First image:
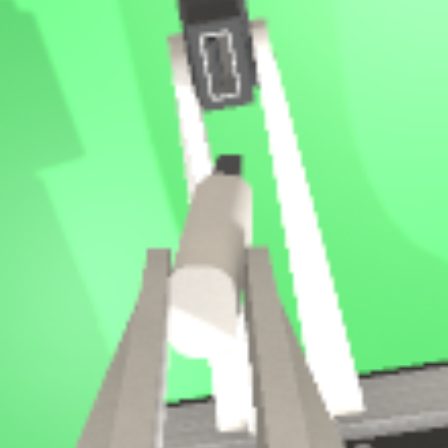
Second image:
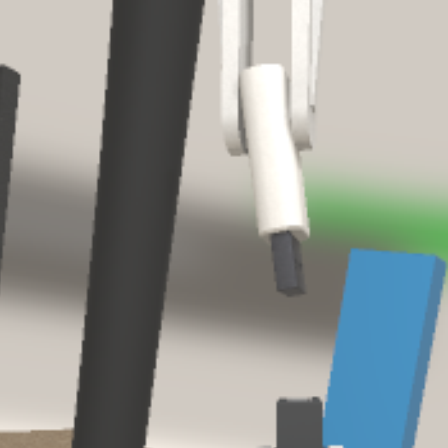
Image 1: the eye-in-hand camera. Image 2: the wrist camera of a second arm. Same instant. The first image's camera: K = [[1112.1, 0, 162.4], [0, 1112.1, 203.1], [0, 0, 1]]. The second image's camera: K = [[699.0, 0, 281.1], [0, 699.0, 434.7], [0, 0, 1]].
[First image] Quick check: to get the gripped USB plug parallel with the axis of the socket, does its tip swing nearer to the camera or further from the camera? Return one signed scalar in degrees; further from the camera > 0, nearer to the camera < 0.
-2
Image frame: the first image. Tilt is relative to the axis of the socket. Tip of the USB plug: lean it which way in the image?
Left
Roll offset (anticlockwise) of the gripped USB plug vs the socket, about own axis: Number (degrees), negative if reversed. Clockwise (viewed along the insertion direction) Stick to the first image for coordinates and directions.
-10
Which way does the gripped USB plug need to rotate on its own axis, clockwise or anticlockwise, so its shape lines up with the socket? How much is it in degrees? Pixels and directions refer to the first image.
Anticlockwise, 10°
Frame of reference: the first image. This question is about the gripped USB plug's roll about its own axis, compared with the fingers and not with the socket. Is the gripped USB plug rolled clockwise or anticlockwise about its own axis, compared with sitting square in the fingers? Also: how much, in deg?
0°
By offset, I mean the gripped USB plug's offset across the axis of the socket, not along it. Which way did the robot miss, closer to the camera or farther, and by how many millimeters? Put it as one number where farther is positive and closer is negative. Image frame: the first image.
+14.5 mm
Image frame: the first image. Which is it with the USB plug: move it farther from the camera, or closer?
Move it closer to the camera, 14.5 mm.
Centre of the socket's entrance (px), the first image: (220, 65)
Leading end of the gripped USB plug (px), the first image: (230, 185)
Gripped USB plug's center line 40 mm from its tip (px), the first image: (205, 294)
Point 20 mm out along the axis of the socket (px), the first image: (222, 102)
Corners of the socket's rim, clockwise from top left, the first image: (202, 37), (227, 32), (238, 93), (213, 97)
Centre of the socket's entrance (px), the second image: (299, 399)
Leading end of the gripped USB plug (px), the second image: (292, 292)
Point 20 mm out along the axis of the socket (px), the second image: (298, 315)
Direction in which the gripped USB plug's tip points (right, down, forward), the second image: [0.13, 0.99, 0.06]
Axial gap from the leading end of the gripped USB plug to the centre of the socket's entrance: 24.1 mm
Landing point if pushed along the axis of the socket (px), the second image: (293, 402)
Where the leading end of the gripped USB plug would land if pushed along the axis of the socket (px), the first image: (226, 134)
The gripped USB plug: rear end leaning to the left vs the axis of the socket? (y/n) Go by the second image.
Yes
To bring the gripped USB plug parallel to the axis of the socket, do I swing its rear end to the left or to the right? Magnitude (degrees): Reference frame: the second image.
Right, 7°
